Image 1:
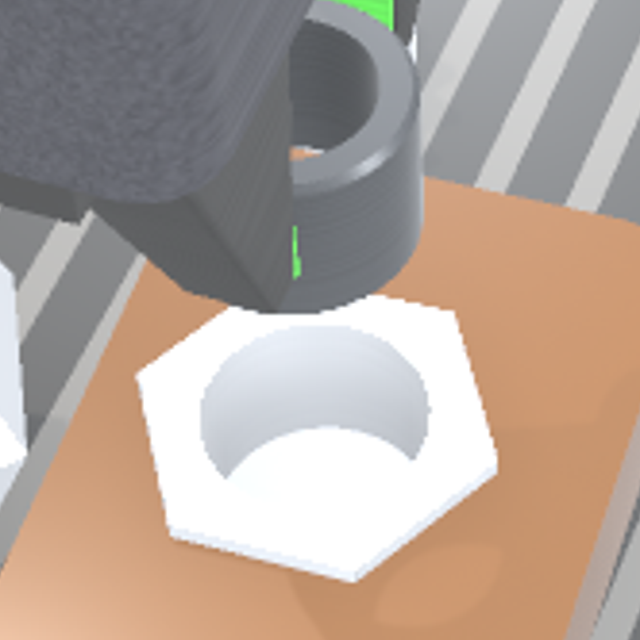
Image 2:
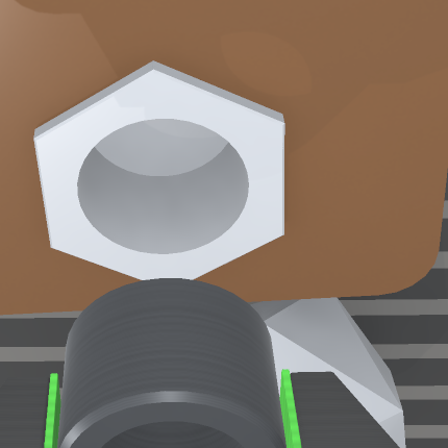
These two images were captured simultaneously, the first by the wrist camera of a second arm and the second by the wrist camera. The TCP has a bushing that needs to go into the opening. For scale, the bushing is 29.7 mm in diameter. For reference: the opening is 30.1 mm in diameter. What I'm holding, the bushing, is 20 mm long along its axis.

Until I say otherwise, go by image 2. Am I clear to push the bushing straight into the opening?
Yes. It's lined up and straight, so push it straight in.
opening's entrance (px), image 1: (314, 414)
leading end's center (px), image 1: (294, 215)
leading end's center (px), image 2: (168, 354)
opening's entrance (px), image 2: (162, 189)
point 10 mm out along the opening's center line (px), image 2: (164, 226)
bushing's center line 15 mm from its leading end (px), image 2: (171, 441)
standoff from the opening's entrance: 38 mm
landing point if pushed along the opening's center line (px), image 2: (162, 189)
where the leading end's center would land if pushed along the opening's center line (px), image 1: (313, 414)
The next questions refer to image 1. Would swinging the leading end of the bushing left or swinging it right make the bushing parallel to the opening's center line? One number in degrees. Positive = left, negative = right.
0
